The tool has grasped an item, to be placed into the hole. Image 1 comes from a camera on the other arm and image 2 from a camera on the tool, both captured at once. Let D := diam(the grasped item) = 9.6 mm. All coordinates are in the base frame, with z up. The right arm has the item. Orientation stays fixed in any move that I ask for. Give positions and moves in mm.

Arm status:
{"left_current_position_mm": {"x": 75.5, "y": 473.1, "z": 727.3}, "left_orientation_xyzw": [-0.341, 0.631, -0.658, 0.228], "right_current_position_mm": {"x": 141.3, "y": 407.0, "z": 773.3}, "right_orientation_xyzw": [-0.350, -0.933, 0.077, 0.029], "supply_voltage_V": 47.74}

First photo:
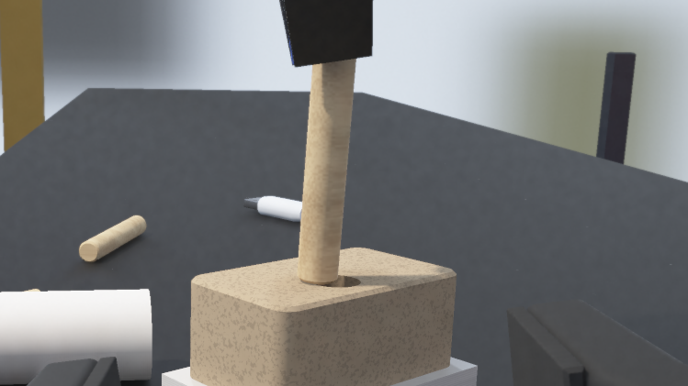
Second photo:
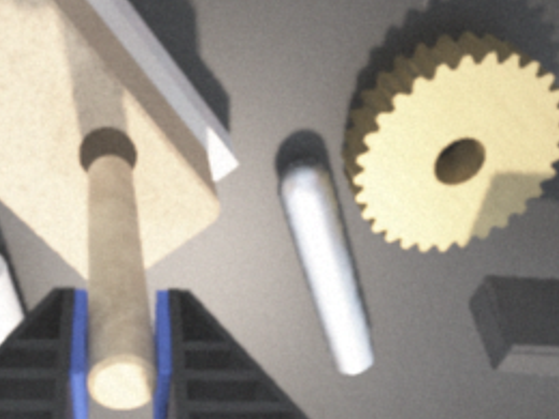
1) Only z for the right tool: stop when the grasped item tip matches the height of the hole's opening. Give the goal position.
{"x": 141.3, "y": 407.0, "z": 772.9}
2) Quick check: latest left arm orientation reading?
[-0.341, 0.631, -0.658, 0.228]
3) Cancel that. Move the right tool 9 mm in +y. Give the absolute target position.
{"x": 141.3, "y": 416.0, "z": 773.3}
